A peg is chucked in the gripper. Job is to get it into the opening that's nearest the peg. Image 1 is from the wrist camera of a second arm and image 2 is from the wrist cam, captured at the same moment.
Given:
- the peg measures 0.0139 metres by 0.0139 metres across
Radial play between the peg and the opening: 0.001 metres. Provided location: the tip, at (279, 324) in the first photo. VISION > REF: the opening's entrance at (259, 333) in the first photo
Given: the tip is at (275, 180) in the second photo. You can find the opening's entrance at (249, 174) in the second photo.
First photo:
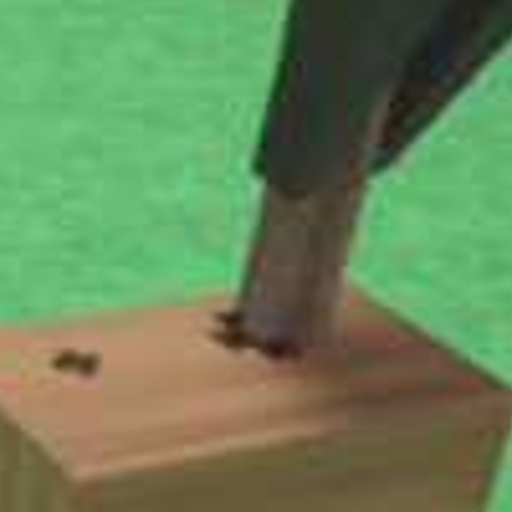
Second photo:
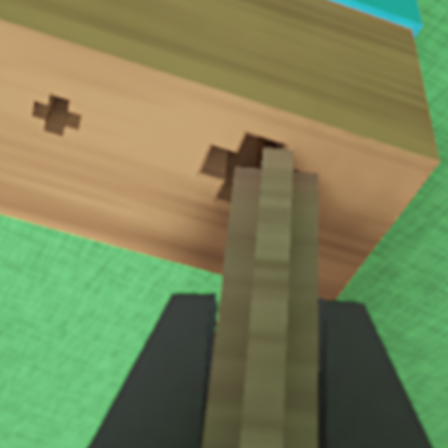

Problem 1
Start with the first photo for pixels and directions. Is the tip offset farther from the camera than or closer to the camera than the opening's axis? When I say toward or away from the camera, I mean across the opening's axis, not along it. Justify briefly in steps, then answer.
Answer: The first photo: tip at (279, 324), opening at (259, 333)
The second photo: tip at (275, 180), opening at (249, 174)
Let g be the gap along the axis, d the offset away from the first photo's camera, and s the offset to the right in the first photo
s ≈ 2.7 mm
In the first photo it looks 1.9 mm out along the axis: 0.9 g + 0.43 d = 1.9
In the second photo it looks 4.5 mm across the axis (right is positive): 0.87 d + 0.5 s = 4.5
Solving: g = 0.4 mm, d = 3.6 mm
=> Farther

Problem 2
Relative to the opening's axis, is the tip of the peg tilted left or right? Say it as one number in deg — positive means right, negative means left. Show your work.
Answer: Tip at (279, 324)
20 mm back along its center line: (309, 208)
If it were straight, that would be at (306, 206)
The difference has a component of 3.6 px right
At about 6.88 px/mm, that's 3.6 / 6.88 = 0.5 mm
Its tail end leans asin(0.5 / 20) = 1° that way, so its tip points left
=> -1

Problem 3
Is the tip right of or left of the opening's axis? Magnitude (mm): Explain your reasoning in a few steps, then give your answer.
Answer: Tip at (279, 324), opening at (259, 333)
Gap along the axis ≈ 0.4 mm
Pushed straight in, it lands at (279, 327)
Its miss has a component of 18.1 px right
Scale that way ≈ 6.67 px/mm
Offset = 18.1 / 6.67 = 2.7 mm
=> 2.7 mm right

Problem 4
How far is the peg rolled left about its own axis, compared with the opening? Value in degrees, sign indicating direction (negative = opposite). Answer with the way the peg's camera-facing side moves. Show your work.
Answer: Across its tip, its midline runs from (243, 306) to (317, 343)
Matched to the opening, that would run from (252, 303) to (307, 346)
So it's rolled about 17° right
=> -17
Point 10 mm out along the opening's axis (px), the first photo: (272, 274)
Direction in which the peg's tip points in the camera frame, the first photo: [-0.11, 0.88, 0.47]
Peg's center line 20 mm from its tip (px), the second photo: (269, 271)
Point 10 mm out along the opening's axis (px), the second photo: (245, 215)
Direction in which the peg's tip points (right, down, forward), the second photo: [0.11, -0.76, 0.64]
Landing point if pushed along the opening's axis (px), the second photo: (275, 178)

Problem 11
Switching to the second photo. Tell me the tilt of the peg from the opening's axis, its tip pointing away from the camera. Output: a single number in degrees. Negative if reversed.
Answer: -2

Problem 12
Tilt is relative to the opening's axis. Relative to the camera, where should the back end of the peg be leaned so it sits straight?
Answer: Toward the camera
